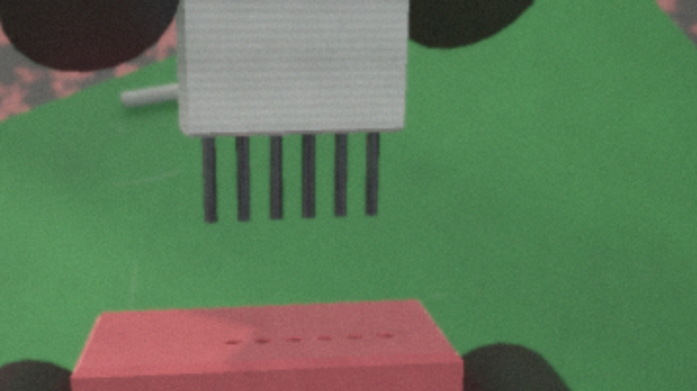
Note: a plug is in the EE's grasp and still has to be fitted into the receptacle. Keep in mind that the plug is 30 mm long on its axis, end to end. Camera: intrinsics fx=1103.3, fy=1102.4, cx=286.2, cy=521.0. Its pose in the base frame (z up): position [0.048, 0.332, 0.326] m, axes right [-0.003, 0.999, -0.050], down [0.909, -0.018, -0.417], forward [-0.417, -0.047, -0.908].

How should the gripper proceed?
Turn the plug 13 deg clockwise, as seen from its back end. Move the plug 1 mm right and 3 mm farther from the camera. Then guide it straight in.
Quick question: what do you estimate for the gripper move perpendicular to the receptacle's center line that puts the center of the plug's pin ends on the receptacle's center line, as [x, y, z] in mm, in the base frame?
[-2.6, 1.0, -2.3]
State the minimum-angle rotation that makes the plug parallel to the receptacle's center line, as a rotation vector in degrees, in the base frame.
[1, 0, 1]
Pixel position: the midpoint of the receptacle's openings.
(308, 338)
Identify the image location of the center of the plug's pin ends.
(292, 218)
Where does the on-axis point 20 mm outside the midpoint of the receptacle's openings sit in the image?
(303, 79)
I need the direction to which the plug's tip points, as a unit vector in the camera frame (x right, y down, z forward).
[0.00, 0.91, 0.41]
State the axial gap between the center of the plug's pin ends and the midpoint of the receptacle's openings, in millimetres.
10 mm
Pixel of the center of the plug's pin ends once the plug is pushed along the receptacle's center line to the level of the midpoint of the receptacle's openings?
(296, 349)
